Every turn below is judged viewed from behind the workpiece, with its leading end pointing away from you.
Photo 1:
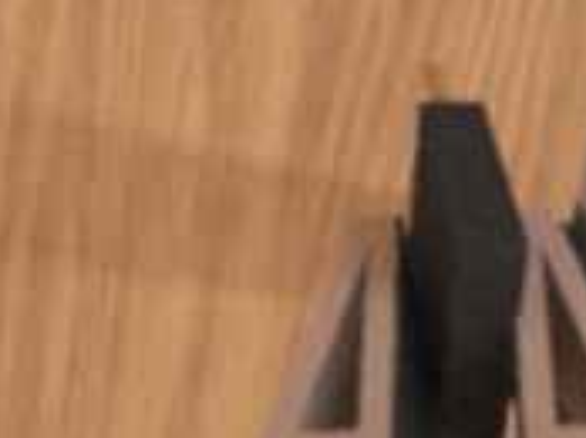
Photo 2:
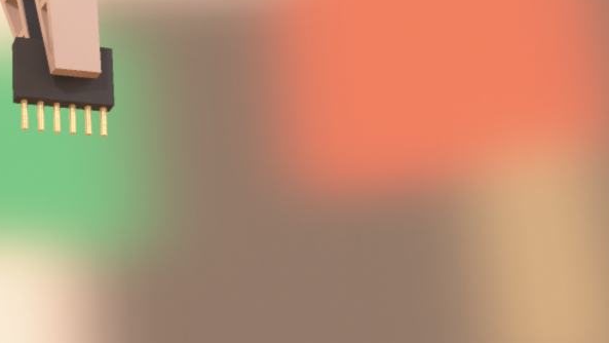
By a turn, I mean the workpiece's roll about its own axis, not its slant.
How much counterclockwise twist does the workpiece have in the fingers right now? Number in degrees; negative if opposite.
-9
